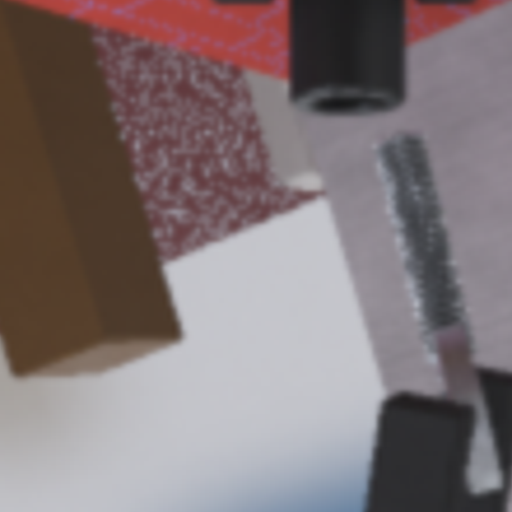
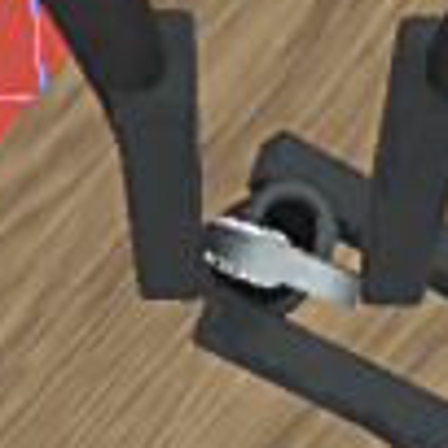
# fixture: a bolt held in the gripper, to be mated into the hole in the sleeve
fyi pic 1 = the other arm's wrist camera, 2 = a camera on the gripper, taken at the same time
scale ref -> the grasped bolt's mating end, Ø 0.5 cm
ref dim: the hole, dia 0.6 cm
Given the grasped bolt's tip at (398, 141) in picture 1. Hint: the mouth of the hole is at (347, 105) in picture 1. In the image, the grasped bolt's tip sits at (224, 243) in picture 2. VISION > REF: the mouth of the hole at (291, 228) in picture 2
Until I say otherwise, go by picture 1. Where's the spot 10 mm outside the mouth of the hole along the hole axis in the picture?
(349, 220)

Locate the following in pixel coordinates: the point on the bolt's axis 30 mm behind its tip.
(476, 454)

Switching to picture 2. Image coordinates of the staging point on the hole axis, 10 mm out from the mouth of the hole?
(313, 207)

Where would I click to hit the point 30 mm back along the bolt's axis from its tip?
(293, 267)

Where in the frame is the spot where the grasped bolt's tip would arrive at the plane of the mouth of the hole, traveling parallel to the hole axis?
(221, 247)

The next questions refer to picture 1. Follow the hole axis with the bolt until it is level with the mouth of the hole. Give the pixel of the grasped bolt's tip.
(398, 120)

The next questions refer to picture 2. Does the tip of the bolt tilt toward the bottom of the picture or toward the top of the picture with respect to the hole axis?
up

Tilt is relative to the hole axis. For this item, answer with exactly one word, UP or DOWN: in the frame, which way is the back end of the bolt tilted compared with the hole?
DOWN

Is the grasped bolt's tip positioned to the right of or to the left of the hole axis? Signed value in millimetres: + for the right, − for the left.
-7.8

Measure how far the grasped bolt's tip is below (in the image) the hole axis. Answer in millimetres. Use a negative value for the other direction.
2.1

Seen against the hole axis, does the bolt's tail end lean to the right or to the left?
right

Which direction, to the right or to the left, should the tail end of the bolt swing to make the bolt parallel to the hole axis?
left

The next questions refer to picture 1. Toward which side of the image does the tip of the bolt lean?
Left
